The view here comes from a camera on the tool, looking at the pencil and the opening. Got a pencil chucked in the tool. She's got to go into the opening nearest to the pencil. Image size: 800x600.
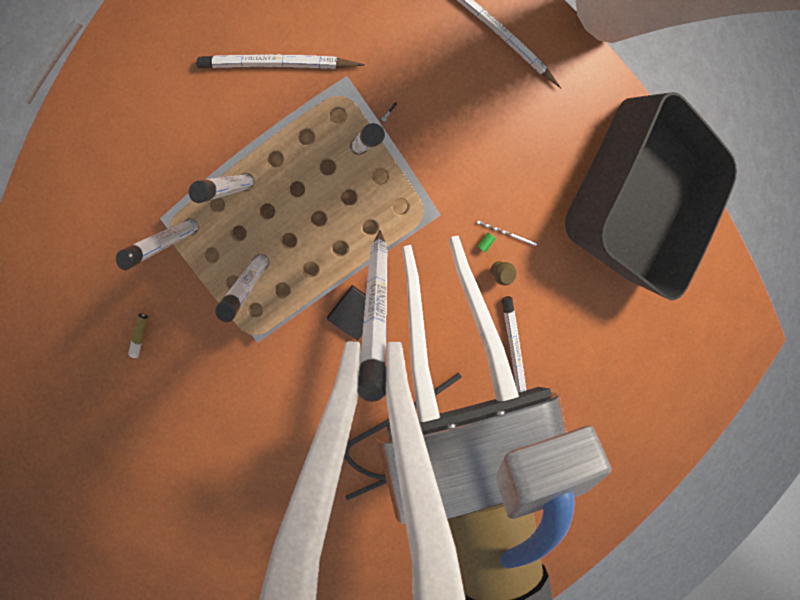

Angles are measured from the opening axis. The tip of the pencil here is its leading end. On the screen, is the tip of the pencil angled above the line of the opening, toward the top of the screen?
Yes
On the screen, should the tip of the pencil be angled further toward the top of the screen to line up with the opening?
No
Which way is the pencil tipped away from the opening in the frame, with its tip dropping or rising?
rising
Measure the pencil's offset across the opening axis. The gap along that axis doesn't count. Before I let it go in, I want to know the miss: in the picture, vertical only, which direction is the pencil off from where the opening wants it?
Up
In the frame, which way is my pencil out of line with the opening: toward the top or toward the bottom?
top
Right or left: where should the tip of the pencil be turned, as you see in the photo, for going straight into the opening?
left
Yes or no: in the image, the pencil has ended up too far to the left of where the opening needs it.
No
